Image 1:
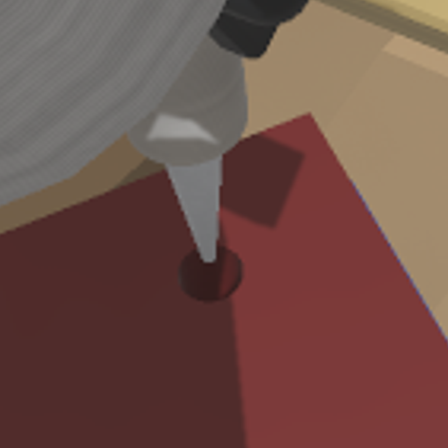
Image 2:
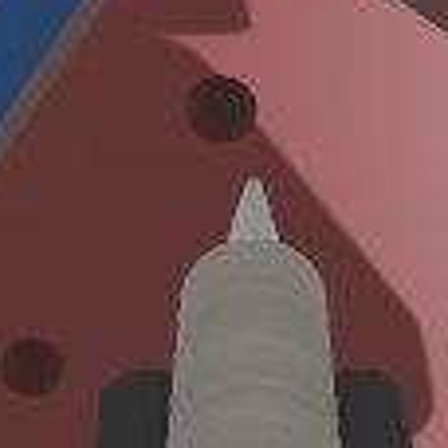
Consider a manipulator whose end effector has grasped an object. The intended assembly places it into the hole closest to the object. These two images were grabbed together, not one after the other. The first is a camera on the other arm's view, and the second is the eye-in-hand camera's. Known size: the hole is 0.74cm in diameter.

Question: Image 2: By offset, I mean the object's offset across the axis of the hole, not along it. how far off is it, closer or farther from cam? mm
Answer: farther, 4 mm

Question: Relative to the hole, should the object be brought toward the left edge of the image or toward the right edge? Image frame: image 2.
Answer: It should be brought toward the left edge.

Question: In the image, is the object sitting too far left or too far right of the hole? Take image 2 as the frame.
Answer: Right

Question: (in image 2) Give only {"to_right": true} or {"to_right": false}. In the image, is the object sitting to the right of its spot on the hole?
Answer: {"to_right": true}
